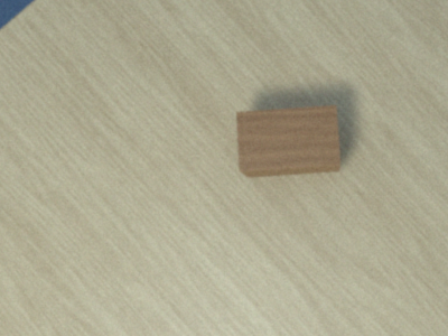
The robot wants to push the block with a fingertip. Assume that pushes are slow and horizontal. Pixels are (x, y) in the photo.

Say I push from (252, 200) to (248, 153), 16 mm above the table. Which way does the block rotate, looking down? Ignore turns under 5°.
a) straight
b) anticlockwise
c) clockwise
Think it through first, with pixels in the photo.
In the photo, it goes mostly up.
The center of mass is at (290, 143).
The push's line passes left of the center of mass.
Pushing up, left of the center of mass, turns it clockwise.
Answer: c
